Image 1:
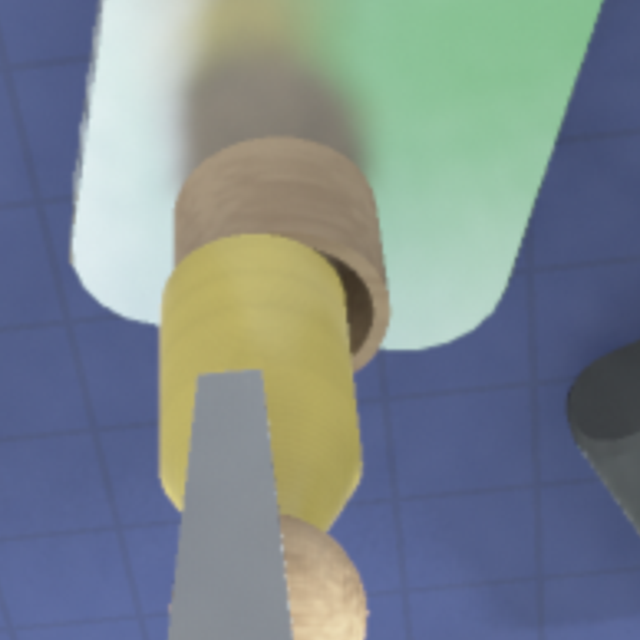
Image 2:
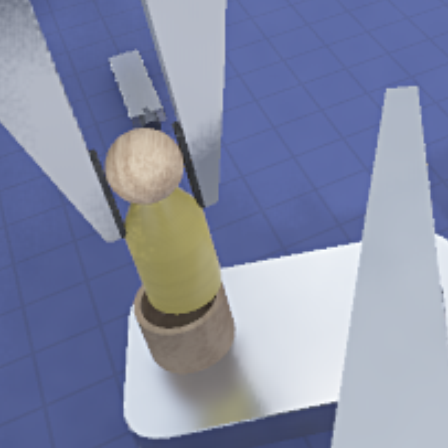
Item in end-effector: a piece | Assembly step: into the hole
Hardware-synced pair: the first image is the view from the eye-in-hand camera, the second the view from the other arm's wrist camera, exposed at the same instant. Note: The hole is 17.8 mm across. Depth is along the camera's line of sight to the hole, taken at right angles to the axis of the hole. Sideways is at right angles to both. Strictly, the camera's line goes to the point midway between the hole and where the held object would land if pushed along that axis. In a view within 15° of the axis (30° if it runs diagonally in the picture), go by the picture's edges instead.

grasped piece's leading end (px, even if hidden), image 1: [252, 302]
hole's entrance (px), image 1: [281, 317]
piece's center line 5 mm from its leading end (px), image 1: [254, 337]
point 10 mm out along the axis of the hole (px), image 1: [286, 388]
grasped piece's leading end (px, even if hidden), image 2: [185, 285]
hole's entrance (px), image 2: [178, 297]
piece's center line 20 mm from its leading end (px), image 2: [165, 226]
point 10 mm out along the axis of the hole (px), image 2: [168, 268]
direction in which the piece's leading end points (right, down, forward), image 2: [0.07, 0.77, 0.63]
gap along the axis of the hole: 0.2 mm
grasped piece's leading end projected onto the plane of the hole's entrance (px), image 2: [185, 285]
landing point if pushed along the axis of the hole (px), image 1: [252, 301]
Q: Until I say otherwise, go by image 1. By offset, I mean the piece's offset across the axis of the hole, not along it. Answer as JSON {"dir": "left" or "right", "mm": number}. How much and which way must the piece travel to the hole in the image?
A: {"dir": "right", "mm": 2.7}
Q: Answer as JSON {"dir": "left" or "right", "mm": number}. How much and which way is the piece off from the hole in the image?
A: {"dir": "left", "mm": 2.7}
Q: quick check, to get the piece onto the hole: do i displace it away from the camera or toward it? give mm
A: away from the camera, 2.2 mm
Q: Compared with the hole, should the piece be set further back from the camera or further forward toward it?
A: Further back
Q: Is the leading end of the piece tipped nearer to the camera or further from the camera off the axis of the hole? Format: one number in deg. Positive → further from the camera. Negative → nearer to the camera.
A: 0
